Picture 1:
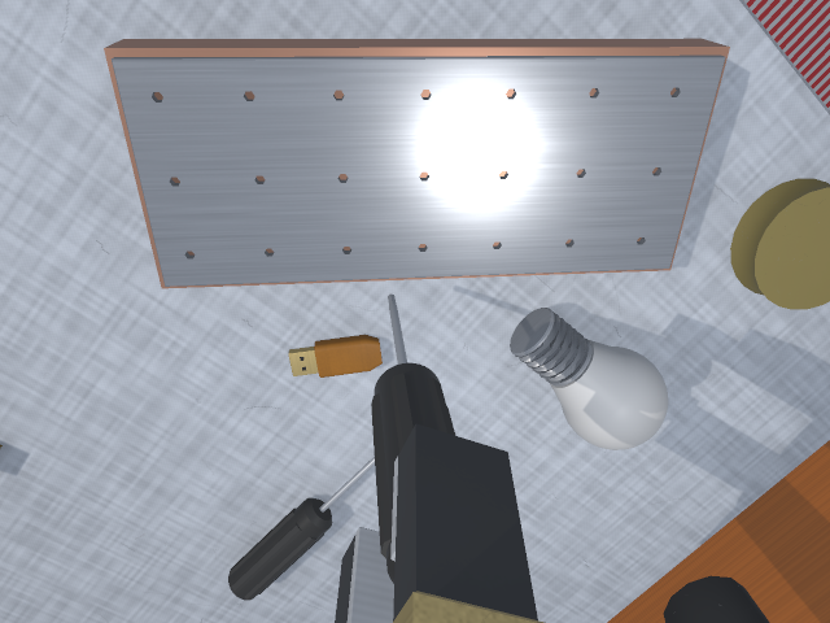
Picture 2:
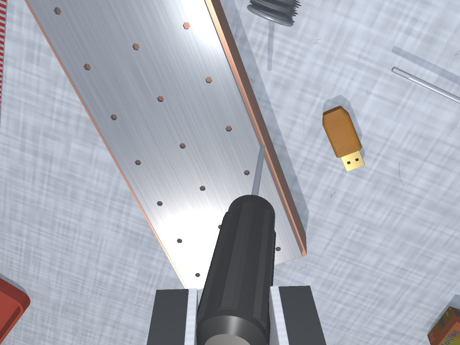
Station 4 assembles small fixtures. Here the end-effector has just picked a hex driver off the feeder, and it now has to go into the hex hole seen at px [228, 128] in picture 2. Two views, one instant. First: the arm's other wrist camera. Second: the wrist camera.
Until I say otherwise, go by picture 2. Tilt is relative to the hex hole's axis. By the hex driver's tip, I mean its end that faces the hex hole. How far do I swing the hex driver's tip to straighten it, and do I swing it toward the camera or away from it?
2°, away from the camera

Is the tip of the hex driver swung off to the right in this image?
Yes.

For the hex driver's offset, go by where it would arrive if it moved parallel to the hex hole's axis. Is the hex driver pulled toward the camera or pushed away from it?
pushed

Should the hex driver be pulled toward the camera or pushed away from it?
pulled

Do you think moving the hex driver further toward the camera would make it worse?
No

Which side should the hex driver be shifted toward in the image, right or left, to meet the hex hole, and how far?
Left, 17.9 mm

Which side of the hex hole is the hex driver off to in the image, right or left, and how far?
Right, 17.9 mm

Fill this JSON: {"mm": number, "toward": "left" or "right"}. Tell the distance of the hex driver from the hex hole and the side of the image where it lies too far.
{"mm": 17.9, "toward": "right"}
